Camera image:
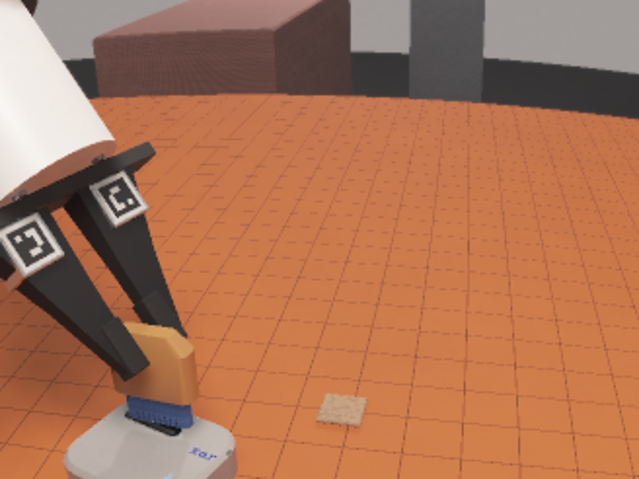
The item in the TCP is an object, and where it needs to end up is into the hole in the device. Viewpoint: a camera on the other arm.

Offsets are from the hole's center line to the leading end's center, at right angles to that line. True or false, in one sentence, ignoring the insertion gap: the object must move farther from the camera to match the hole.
True, it must move farther from the camera.
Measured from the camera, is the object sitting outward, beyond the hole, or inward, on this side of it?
Inward
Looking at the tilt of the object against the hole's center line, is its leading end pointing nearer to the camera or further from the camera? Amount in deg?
0.0 deg
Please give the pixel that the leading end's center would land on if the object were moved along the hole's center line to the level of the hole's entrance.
(162, 427)
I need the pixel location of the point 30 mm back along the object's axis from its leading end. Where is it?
(149, 346)
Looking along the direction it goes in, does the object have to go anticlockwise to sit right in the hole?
No
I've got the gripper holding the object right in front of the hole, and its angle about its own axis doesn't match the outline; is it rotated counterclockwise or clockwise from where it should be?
It's rotated 13.1° counterclockwise from where it should be.
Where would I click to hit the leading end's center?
(161, 419)
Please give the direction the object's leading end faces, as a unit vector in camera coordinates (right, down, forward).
[0.05, 0.81, 0.58]
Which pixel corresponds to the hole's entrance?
(152, 422)
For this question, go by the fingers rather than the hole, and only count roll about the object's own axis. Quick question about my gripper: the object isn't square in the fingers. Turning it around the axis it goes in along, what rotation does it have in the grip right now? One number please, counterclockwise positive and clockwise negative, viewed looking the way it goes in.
13.1°
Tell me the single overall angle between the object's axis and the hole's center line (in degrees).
0.0 deg
